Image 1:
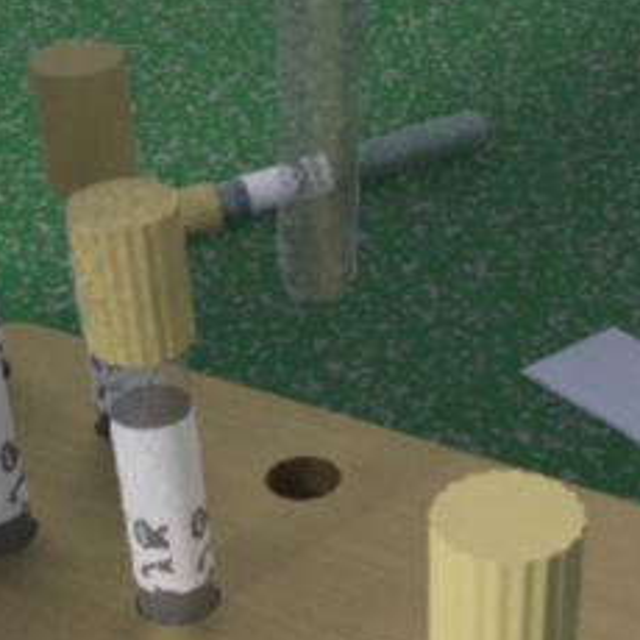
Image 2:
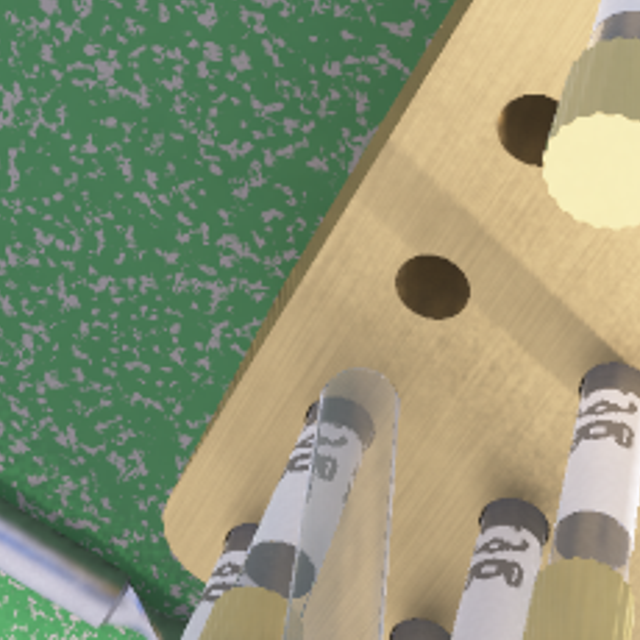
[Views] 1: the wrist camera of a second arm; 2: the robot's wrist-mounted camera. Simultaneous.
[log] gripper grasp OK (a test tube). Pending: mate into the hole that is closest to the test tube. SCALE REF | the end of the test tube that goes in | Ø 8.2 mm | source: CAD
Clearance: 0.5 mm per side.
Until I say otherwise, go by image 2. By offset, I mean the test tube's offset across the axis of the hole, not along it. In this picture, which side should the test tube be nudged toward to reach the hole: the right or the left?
It should be nudged toward the right.

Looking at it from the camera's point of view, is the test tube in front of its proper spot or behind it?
front

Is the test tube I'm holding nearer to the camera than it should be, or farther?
It's nearer than it should be.

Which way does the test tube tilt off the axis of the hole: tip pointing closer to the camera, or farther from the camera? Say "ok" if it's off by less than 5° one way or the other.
Farther

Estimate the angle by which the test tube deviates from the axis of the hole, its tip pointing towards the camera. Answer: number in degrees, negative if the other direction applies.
-7

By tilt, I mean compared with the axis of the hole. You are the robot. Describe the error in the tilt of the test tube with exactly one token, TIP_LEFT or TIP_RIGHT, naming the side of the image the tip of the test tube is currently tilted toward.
TIP_LEFT
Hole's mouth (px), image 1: (303, 478)
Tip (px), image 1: (318, 279)
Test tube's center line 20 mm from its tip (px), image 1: (319, 118)
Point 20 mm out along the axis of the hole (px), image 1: (292, 328)
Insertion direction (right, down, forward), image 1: [0.04, 0.75, 0.66]
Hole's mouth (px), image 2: (432, 287)
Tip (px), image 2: (360, 398)
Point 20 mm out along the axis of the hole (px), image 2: (392, 394)
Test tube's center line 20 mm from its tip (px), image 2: (345, 529)
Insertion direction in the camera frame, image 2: [0.19, -0.38, 0.90]
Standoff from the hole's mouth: 24.7 mm
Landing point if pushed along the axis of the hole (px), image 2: (414, 264)
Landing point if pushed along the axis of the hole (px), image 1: (328, 467)

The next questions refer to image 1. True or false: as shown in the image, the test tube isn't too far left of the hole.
True

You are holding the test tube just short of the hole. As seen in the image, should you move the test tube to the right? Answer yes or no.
No
